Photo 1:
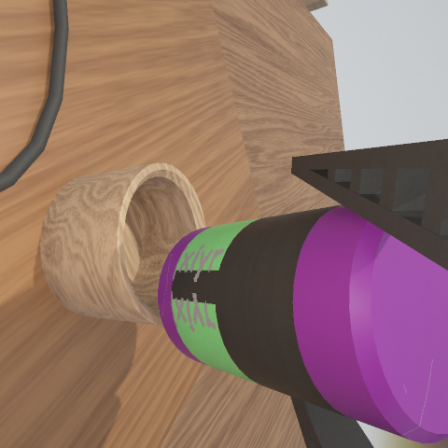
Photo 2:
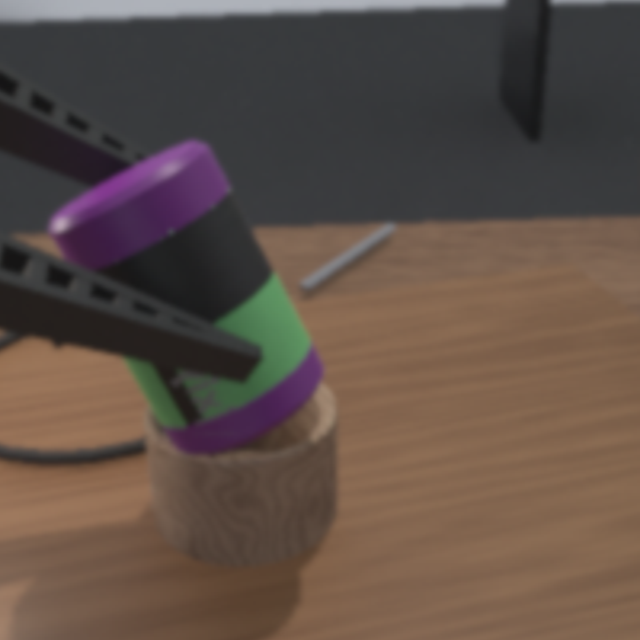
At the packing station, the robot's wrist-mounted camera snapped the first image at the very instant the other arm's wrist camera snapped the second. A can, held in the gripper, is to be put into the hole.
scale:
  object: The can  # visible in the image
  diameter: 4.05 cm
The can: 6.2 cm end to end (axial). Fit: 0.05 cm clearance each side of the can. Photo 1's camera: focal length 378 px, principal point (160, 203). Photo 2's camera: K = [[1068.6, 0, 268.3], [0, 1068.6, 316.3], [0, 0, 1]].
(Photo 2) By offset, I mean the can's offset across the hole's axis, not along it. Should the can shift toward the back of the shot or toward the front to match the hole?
Toward the back
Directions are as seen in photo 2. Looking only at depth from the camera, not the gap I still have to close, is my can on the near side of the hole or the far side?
It's on the near side.
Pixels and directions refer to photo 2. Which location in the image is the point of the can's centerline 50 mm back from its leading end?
(150, 228)
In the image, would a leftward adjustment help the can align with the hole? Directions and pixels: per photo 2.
Yes
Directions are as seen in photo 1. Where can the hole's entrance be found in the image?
(170, 242)
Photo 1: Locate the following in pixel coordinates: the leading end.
(212, 292)
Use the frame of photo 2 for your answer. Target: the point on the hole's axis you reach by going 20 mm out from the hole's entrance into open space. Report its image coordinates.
(236, 340)
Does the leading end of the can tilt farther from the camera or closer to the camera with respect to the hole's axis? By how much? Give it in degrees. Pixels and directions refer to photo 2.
Closer, 11 degrees
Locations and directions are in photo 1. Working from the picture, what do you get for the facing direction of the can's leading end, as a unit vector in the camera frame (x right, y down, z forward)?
[-0.48, 0.15, 0.86]
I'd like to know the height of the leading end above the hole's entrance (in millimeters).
9.8 mm
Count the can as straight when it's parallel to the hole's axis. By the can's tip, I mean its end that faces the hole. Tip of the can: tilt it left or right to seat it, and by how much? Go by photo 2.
Left by 25°
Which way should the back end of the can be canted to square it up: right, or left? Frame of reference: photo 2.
It should be canted right.
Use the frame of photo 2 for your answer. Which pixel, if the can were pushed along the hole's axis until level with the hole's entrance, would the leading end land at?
(253, 445)
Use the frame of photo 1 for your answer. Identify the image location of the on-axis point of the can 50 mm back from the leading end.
(366, 306)
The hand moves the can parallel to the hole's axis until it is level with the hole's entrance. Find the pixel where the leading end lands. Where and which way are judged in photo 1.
(184, 291)
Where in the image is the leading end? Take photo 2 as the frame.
(252, 410)
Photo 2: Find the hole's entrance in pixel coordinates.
(240, 408)
